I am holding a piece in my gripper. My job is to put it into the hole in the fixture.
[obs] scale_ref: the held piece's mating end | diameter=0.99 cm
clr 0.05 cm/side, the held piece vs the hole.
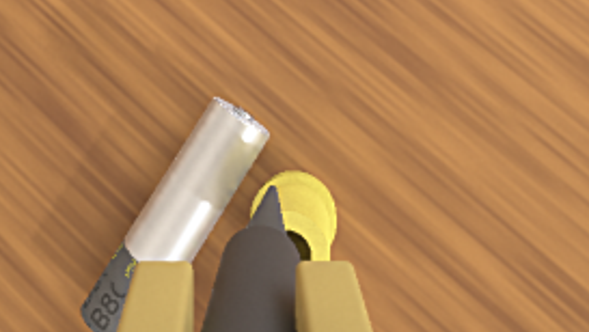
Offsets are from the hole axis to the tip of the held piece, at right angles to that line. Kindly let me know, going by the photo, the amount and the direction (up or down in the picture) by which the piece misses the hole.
Up, 15.0 mm
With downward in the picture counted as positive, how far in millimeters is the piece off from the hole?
-15.0 mm
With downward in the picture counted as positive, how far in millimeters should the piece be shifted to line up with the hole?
+15.0 mm
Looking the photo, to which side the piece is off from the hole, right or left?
Left
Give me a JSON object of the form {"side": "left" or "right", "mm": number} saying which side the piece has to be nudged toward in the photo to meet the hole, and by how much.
{"side": "right", "mm": 2.4}
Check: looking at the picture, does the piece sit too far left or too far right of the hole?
Too far left
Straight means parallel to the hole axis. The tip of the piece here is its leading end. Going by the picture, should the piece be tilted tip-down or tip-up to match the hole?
tip-down
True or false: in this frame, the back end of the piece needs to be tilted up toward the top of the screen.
True
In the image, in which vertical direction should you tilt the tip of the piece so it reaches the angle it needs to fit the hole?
Down
